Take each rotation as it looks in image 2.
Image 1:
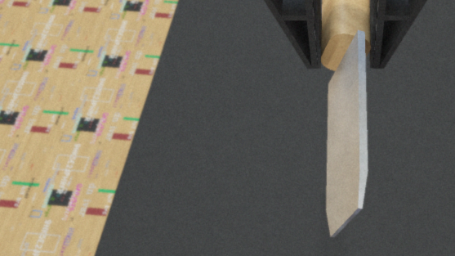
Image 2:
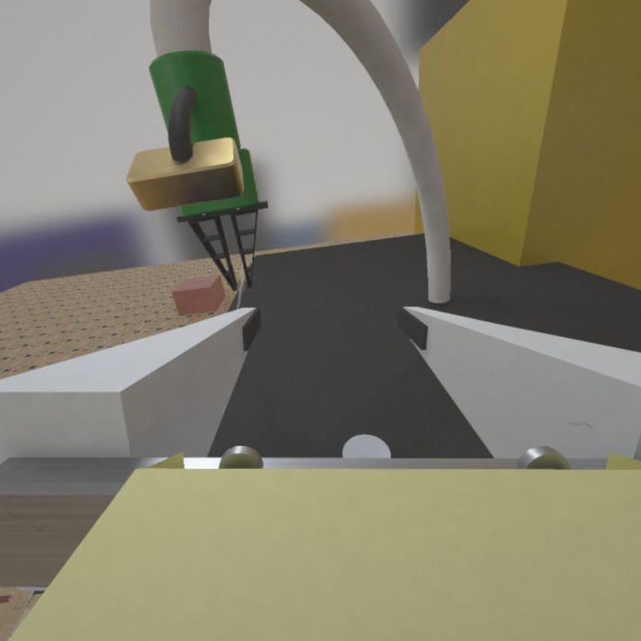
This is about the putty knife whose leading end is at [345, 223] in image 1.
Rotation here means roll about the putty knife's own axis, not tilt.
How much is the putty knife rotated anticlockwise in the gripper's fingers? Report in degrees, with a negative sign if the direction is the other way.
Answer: -20.3
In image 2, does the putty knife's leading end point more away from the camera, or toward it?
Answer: Toward
